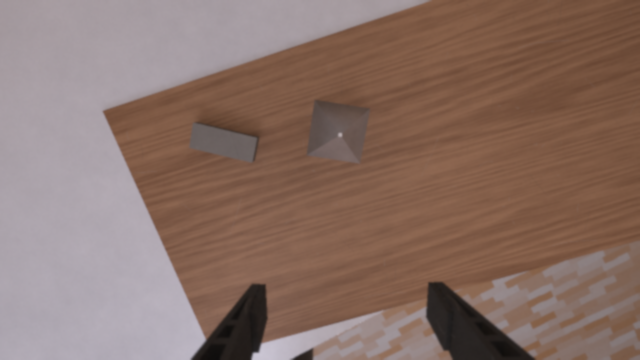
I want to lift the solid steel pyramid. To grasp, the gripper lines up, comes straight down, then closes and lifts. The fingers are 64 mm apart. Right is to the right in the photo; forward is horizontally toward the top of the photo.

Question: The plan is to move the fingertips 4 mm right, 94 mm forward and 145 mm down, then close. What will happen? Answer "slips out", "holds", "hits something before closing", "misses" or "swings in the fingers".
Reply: misses

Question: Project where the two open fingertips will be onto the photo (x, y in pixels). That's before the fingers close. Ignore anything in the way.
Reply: (298, 87) and (378, 86)

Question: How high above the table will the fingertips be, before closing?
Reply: 16 mm
